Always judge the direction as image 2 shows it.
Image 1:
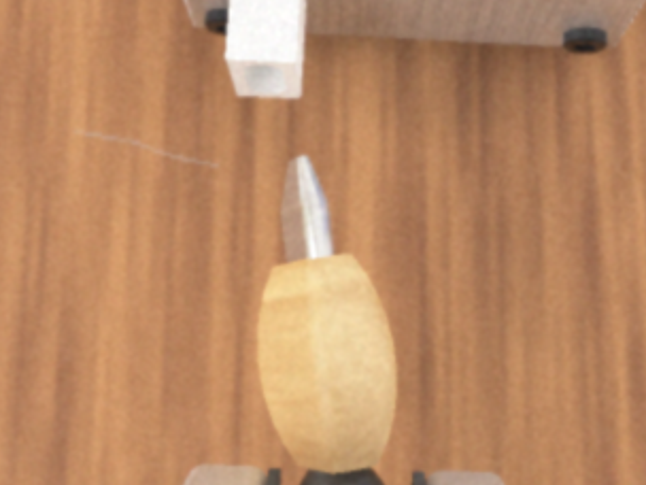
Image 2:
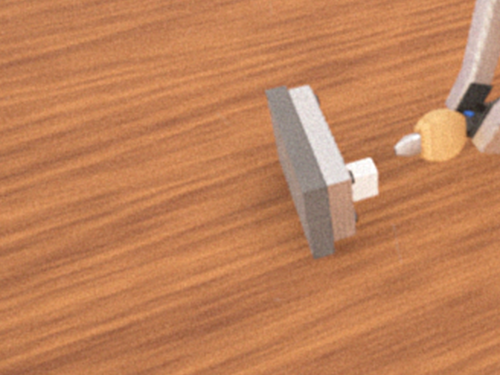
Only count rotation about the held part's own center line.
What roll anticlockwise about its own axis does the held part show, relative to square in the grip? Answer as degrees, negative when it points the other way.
22

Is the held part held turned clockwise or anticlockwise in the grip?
Anticlockwise
